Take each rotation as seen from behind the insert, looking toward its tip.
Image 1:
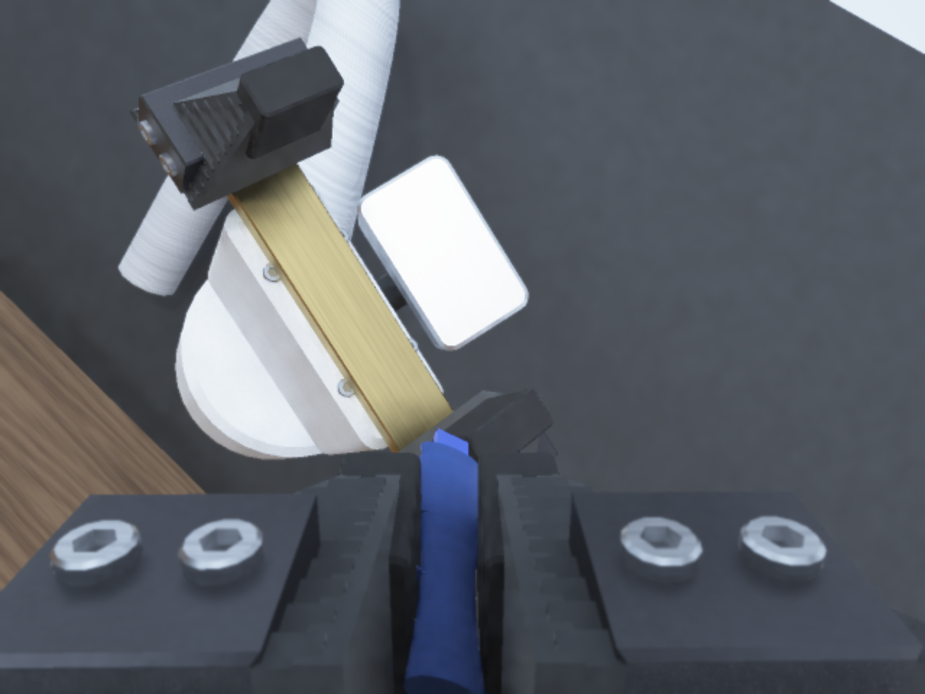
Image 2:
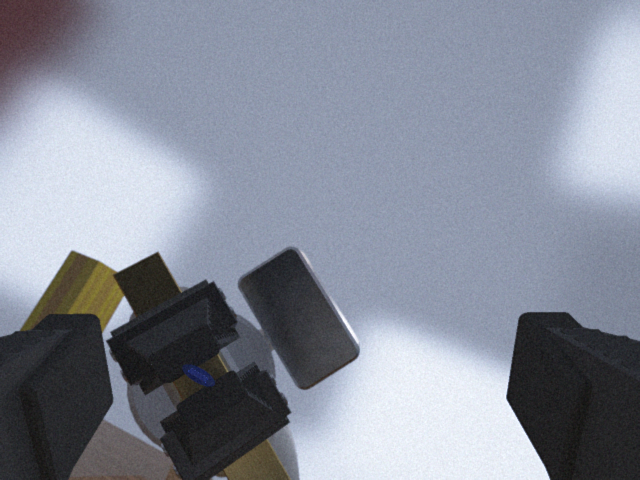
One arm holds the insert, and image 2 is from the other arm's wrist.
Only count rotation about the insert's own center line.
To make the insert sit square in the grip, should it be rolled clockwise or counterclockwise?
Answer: Counterclockwise

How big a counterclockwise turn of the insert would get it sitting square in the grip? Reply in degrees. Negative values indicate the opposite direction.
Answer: 28
